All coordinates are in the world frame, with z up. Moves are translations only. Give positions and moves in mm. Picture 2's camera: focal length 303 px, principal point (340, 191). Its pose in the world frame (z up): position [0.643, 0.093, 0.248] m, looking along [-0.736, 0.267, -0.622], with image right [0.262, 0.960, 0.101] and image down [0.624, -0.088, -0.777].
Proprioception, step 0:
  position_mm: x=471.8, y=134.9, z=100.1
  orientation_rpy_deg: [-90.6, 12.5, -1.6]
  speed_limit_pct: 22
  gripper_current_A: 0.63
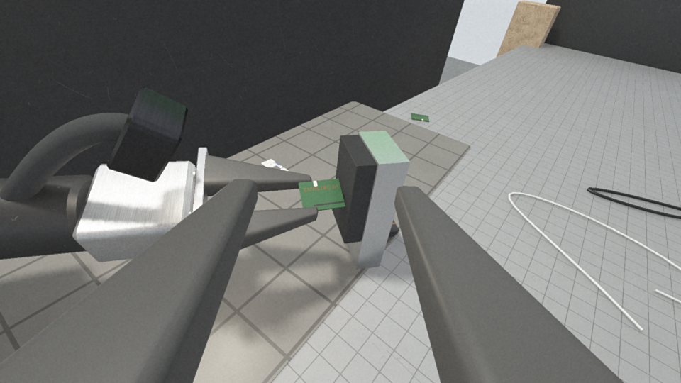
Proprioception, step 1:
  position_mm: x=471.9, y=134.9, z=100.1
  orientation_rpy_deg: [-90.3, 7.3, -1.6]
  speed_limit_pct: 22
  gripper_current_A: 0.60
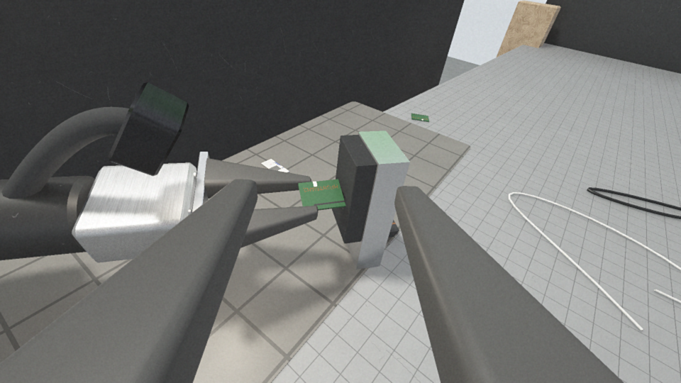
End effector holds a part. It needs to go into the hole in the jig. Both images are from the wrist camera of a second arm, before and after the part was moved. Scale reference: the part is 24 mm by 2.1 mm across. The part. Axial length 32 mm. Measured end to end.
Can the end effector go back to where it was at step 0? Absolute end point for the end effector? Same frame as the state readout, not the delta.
x=471.8, y=134.9, z=100.1
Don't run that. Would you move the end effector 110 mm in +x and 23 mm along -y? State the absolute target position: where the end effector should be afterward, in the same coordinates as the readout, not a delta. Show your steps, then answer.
Now at x=471.9, y=134.9, z=100.1
Move by x=110.0, y=-23.0, z=0.0
x: 471.9 + 110.0 = 581.9
y: 134.9 - 23.0 = 111.9
z: 100.1 + 0.0 = 100.1
=> x=581.9, y=111.9, z=100.1
